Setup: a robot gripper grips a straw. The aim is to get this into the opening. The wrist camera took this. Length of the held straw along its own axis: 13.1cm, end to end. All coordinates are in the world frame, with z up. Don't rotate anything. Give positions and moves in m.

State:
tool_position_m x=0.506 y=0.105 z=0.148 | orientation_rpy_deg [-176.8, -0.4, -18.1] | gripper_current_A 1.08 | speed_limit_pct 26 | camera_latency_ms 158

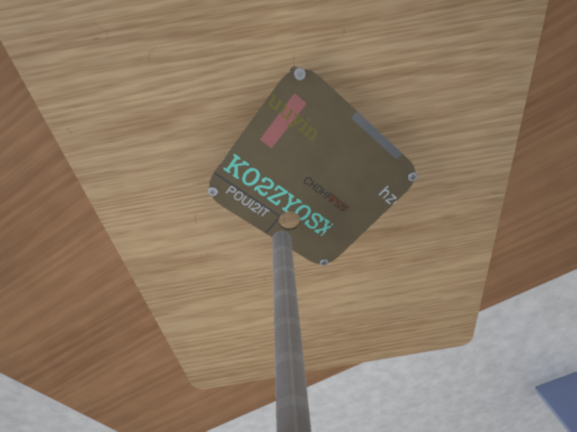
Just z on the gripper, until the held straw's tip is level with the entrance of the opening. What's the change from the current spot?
x=0.000 y=0.000 z=-0.017

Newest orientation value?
[-176.8, -0.4, -18.1]
